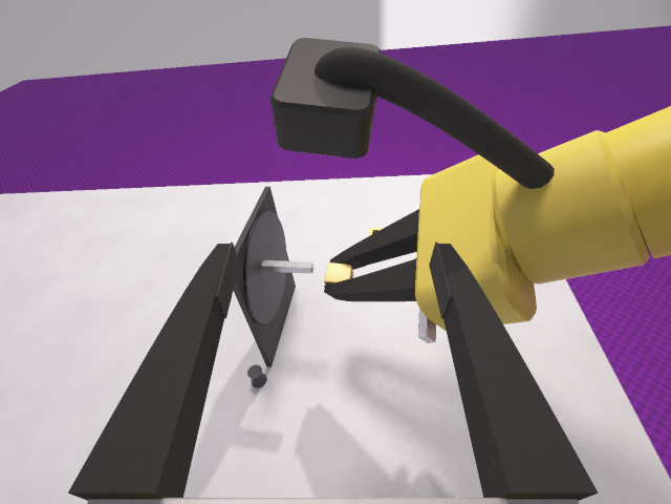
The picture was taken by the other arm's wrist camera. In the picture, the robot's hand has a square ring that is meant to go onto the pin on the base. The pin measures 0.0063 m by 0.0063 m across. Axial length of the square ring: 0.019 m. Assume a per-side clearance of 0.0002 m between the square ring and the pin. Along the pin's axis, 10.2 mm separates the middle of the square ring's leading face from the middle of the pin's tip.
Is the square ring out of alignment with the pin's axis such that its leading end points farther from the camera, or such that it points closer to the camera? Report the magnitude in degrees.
Farther, 2°
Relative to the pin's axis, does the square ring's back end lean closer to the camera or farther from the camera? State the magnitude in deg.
Closer, 2°
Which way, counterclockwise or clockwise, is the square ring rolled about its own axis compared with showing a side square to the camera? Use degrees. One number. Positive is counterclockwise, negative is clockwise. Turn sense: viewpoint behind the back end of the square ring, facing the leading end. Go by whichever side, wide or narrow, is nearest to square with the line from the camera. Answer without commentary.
-28
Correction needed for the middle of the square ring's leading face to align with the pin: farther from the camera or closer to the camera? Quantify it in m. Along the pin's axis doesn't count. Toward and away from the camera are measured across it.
Hard to tell from this view: probably between 0.018 m closer and 0.003 m closer. I'd look again from closer, or from another side.
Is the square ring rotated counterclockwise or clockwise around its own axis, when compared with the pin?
Counterclockwise
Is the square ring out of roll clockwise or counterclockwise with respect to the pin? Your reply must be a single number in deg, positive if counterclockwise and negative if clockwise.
14
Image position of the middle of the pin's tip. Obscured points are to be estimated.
(313, 267)
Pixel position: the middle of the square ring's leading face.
(327, 277)
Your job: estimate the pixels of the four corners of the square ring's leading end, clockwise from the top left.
(327, 262), (331, 273), (327, 292), (323, 281)
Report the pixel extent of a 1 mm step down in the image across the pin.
1.3
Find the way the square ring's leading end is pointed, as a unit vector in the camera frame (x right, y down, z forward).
[-0.98, -0.06, 0.20]
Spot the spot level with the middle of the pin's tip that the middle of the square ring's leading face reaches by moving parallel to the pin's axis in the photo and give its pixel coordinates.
(315, 276)
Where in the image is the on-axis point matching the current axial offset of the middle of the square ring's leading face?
(326, 268)
